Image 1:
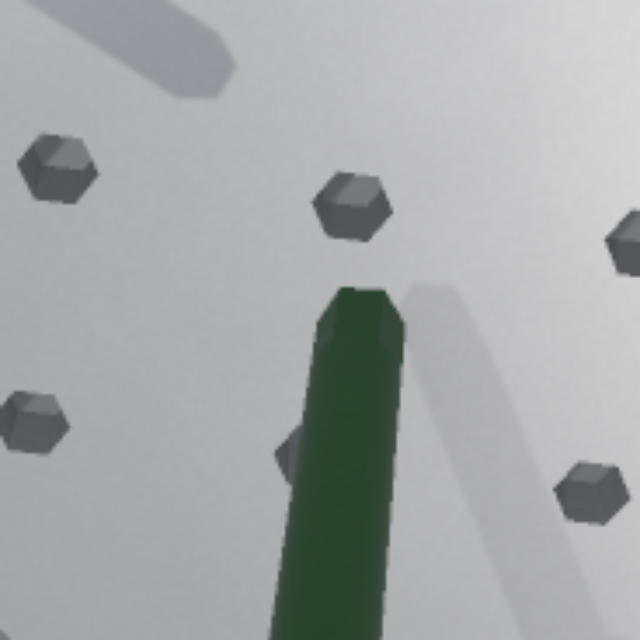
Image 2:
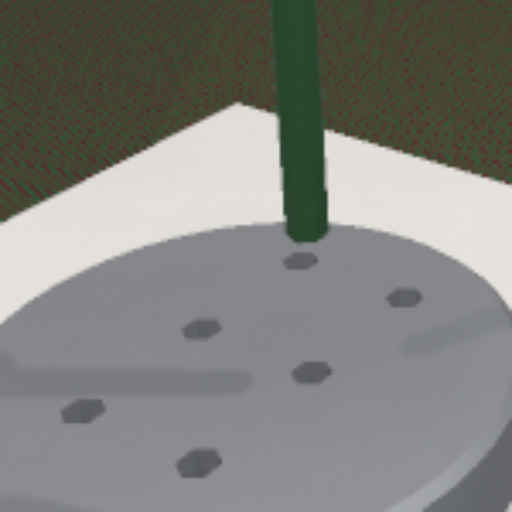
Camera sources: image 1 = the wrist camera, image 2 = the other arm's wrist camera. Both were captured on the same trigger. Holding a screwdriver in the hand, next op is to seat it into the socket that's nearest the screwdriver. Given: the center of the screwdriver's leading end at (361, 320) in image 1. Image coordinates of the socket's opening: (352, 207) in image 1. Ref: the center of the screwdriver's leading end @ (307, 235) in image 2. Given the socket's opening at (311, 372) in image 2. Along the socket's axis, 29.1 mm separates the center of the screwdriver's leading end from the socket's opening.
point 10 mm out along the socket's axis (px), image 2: (306, 326)
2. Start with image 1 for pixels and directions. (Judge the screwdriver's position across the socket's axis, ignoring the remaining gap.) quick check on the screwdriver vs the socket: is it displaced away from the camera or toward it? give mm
toward the camera, 2.5 mm
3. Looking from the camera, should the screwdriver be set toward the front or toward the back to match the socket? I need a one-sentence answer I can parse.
It should be set toward the back.
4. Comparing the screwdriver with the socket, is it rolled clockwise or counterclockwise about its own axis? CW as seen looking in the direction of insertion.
counterclockwise
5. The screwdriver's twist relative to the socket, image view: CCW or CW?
CCW
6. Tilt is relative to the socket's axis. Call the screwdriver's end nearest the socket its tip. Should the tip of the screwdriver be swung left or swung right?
It should be swung left.
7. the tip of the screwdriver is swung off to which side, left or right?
right
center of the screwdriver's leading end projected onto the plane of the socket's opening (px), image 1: (357, 181)
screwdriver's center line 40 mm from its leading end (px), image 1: (331, 582)
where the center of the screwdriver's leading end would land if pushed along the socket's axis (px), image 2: (322, 377)
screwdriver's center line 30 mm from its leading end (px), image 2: (297, 64)
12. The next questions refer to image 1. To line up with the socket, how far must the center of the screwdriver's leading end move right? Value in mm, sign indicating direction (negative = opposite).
-0.5
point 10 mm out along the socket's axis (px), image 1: (353, 252)
